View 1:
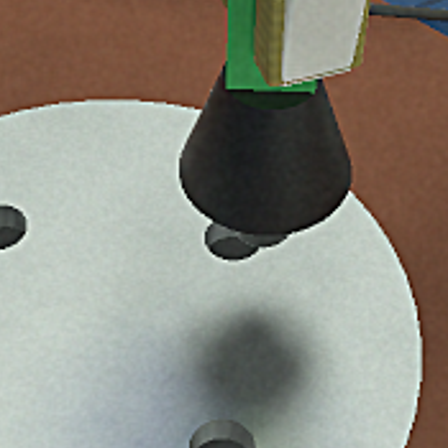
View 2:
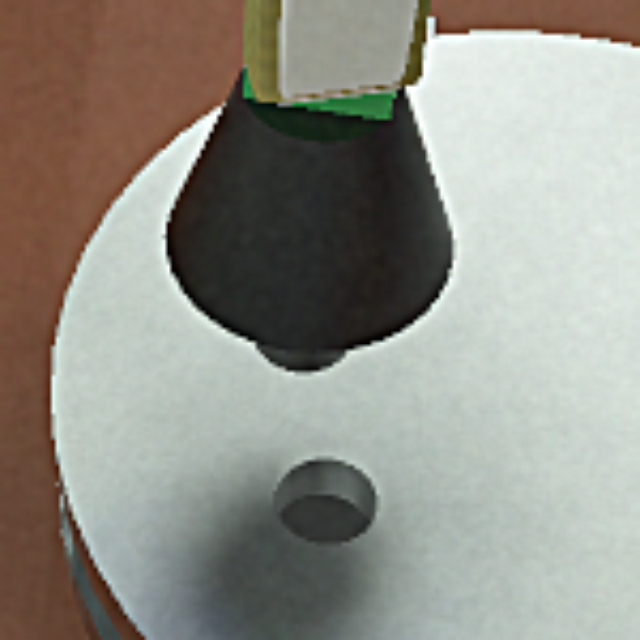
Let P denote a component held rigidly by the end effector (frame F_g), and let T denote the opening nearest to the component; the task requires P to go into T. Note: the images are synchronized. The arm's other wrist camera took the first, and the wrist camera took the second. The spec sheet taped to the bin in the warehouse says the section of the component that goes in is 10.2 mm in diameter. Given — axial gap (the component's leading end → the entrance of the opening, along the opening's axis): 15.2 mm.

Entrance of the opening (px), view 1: (233, 237)
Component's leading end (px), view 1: (262, 224)
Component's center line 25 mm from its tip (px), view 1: (268, 119)
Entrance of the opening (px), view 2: (326, 501)
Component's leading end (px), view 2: (302, 334)
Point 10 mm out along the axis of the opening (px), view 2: (332, 444)
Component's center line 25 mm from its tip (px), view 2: (316, 159)
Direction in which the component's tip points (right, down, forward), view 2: [-0.03, 0.62, 0.79]
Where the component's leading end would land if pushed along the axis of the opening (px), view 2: (295, 424)
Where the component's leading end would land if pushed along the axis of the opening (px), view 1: (258, 278)
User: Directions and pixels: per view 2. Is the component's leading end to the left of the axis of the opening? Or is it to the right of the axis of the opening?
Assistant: Left
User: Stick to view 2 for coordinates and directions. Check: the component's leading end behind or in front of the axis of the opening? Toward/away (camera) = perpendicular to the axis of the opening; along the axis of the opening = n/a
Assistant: Behind
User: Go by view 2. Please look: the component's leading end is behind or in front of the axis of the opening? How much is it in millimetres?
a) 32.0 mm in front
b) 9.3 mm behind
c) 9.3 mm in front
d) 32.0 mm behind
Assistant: b
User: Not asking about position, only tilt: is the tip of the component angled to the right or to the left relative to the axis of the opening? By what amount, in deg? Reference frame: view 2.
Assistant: 0 degrees
